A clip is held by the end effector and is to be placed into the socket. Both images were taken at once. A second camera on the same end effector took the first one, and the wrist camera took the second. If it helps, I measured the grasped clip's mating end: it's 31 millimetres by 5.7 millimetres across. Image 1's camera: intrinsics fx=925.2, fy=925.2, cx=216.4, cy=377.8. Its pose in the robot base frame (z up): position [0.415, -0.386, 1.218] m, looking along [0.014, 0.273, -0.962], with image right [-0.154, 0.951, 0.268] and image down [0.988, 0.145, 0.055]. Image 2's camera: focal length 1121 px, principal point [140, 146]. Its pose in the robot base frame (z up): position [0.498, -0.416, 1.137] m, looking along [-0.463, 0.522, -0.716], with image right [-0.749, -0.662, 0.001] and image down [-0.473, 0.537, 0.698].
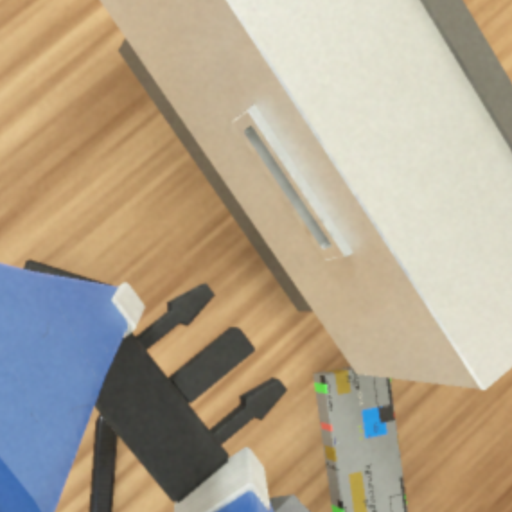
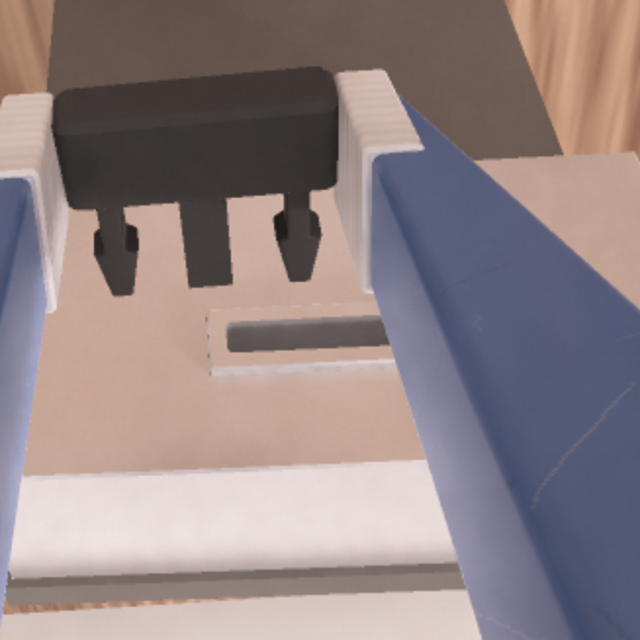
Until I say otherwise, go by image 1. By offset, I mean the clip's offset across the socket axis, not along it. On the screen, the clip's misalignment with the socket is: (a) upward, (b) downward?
(b) downward

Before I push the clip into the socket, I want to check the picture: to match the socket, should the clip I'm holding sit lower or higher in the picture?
higher

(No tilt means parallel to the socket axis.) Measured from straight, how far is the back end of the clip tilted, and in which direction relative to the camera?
3°, away from the camera

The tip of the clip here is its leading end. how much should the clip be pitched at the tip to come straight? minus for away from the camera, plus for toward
-3°

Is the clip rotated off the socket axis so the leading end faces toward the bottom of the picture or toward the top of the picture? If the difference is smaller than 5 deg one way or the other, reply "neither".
neither

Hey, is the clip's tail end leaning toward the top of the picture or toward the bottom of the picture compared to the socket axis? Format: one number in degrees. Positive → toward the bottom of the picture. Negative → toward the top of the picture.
+1

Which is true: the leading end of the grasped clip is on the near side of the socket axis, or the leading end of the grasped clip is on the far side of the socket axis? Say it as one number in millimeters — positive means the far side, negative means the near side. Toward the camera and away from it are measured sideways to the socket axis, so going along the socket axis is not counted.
-7.9

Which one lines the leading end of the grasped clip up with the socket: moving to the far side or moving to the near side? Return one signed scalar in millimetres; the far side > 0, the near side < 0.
+7.9
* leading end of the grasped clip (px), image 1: [244, 337]
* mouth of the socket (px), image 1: [288, 189]
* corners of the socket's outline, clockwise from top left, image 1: [242, 130], [251, 124], [333, 246], [322, 249]
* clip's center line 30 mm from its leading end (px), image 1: [130, 430]
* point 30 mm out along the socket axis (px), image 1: [181, 269]
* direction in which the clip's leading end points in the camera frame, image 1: [0.77, -0.63, 0.13]
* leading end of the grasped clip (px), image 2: [210, 273]
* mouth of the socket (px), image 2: [321, 332]
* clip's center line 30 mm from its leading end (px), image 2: [193, 111]
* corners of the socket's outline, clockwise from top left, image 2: [225, 322], [414, 313], [421, 344], [227, 353]
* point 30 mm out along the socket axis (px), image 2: [328, 210]
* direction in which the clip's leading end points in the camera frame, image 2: [0.11, 0.74, 0.66]
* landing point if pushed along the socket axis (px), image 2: [216, 392]
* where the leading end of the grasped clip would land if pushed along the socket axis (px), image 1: [352, 252]

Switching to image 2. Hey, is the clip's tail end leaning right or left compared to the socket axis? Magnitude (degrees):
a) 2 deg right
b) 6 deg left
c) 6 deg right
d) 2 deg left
d

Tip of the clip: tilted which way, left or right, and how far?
2° to the right

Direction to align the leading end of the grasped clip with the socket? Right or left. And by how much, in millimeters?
right, 16.9 mm

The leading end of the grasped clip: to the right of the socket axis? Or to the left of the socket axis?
left
